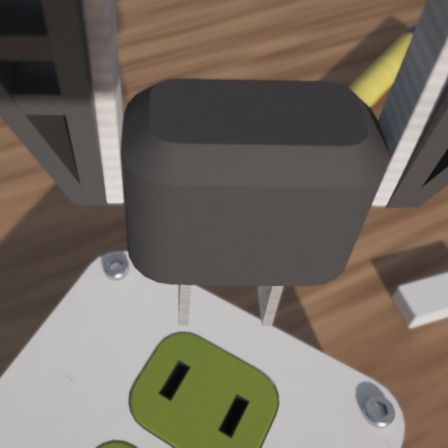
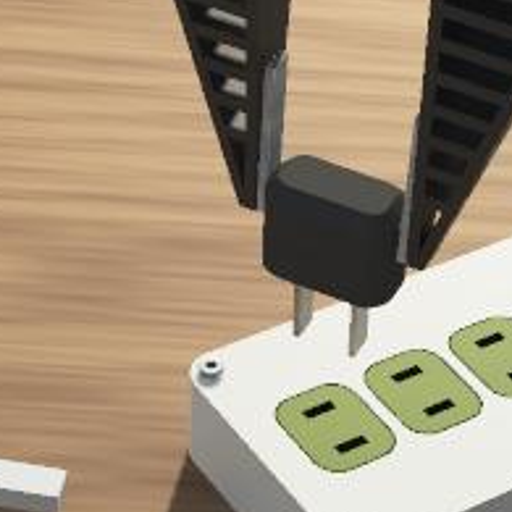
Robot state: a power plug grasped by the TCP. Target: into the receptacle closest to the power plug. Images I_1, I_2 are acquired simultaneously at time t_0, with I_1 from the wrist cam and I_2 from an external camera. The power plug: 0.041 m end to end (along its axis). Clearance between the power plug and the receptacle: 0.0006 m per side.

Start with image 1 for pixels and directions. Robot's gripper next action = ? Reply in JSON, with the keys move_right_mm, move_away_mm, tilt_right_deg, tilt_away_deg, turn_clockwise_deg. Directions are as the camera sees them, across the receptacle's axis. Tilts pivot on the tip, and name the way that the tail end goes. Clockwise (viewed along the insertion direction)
{"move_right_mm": -0.7, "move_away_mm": -4.3, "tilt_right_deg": 0, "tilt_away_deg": -3, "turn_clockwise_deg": 31}

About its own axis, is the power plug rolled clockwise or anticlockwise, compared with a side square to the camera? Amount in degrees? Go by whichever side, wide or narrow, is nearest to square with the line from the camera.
12 degrees anticlockwise
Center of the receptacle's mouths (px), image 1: (203, 397)
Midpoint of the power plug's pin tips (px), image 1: (223, 308)
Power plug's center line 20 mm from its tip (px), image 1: (236, 229)
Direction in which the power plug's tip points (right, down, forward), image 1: [-0.03, 0.69, 0.72]
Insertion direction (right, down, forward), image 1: [-0.02, 0.66, 0.75]
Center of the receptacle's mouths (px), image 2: (335, 427)
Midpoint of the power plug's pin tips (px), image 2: (329, 338)
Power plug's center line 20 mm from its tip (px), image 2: (333, 265)
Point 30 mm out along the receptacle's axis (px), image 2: (345, 323)
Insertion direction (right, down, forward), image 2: [-0.09, 0.65, 0.75]
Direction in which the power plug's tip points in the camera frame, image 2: [-0.07, 0.62, 0.78]
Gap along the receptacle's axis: 28.0 mm
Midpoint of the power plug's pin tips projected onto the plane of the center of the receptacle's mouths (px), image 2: (320, 435)
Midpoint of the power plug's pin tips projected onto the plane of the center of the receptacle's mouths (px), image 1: (211, 375)

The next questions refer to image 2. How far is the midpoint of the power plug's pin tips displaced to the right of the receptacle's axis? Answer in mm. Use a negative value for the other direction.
-3.0

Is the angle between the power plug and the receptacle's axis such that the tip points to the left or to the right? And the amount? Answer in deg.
1 degree right
